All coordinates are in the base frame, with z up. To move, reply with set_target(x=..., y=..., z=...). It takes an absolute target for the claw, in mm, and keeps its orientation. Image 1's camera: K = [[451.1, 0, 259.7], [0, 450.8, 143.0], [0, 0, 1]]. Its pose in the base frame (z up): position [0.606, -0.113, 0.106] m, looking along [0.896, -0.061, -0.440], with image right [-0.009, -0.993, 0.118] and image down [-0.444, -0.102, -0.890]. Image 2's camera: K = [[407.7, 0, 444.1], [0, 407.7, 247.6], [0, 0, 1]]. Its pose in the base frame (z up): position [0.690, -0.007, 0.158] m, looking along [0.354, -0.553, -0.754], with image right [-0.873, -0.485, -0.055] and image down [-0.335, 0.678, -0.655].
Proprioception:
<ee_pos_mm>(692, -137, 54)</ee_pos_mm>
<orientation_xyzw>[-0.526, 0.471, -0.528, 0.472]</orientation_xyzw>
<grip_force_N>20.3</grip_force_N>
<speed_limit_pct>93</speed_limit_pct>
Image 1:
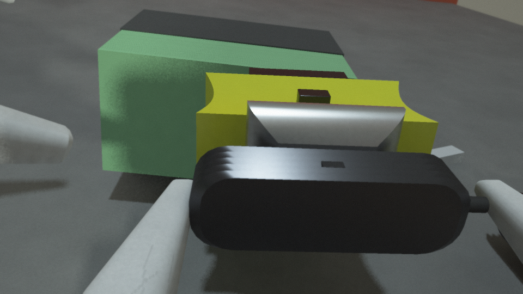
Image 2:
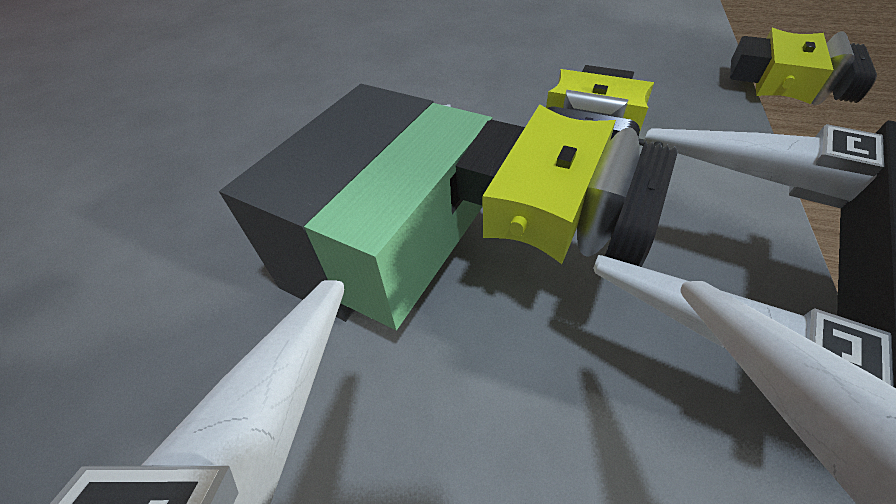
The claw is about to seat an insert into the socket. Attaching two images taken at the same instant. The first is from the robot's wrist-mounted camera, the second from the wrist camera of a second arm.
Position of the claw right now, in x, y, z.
(692, -137, 54)
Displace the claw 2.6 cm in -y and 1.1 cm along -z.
set_target(x=692, y=-163, z=43)
